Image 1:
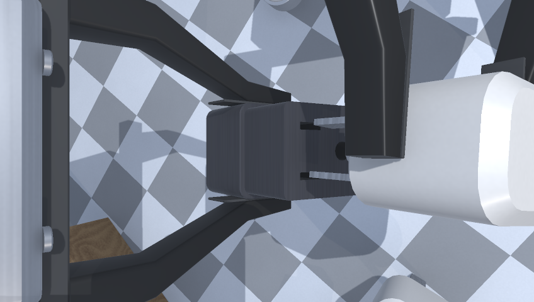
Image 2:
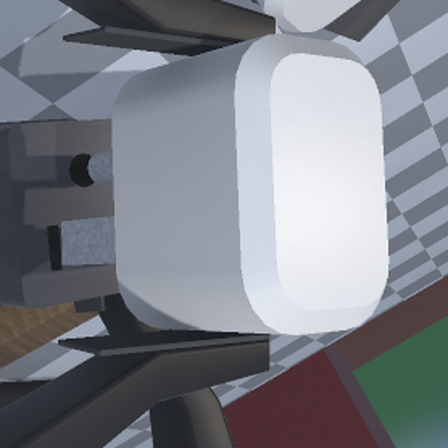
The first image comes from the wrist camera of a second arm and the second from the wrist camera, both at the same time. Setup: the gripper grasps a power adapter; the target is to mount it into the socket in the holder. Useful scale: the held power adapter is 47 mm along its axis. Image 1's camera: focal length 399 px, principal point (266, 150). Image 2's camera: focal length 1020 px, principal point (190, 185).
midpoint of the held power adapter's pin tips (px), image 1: (334, 151)
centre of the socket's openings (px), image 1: (325, 150)
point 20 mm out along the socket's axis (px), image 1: (386, 150)
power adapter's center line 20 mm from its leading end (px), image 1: (402, 152)
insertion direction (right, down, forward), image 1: [-0.55, 0.00, 0.84]
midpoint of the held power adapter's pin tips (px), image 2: (100, 208)
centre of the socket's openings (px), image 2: (87, 209)
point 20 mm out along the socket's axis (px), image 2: (166, 206)
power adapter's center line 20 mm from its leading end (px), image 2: (183, 198)
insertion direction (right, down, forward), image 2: [-0.62, 0.04, 0.79]
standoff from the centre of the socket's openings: 3 mm
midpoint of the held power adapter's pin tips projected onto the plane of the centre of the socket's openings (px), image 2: (88, 208)
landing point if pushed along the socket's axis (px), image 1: (325, 151)

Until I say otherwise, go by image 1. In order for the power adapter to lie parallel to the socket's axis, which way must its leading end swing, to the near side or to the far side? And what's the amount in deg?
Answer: 3° to the far side

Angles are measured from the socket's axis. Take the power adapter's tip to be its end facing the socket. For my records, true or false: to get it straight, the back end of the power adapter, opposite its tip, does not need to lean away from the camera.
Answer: True

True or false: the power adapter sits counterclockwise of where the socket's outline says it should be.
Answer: False.

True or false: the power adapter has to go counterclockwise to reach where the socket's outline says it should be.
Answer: True.

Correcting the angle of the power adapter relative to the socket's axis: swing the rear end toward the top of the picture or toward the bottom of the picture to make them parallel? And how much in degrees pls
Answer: 1° up

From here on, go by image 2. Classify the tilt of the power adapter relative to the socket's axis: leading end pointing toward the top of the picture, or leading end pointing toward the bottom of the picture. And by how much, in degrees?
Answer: 3° down

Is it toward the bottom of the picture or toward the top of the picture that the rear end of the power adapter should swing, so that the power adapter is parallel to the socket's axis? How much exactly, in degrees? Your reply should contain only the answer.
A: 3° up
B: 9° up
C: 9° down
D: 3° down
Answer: D

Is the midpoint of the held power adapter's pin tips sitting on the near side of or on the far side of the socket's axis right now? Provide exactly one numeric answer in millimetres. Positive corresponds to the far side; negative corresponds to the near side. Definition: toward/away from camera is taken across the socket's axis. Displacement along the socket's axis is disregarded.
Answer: 0

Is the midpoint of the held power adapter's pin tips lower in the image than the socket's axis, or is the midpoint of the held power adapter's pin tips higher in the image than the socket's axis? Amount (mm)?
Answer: 0 mm
